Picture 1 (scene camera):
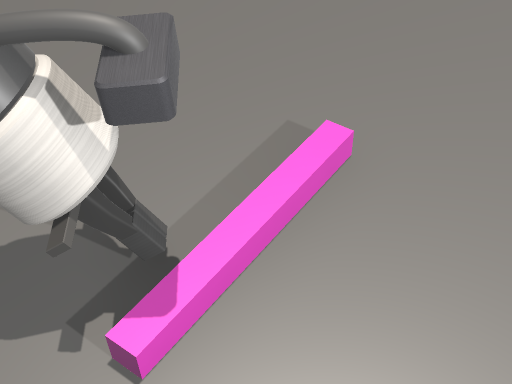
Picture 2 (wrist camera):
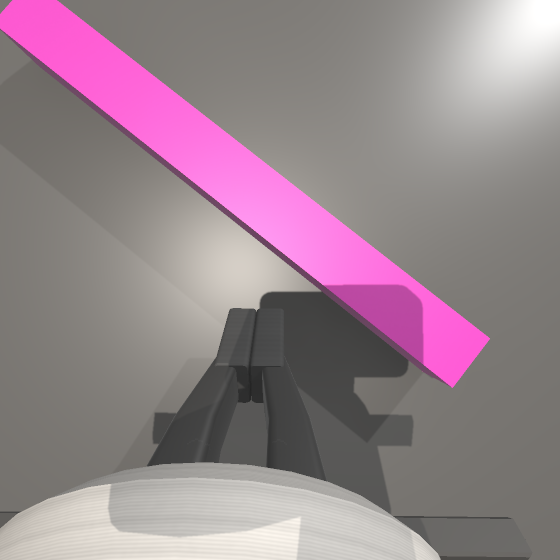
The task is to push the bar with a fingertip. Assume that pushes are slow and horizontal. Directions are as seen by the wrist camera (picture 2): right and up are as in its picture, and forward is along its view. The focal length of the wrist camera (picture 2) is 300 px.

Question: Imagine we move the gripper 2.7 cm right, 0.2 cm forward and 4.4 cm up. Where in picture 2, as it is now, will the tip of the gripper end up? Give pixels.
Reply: [325, 217]

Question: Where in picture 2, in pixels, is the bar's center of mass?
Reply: [236, 185]

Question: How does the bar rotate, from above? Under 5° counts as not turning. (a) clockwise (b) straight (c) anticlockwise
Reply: c
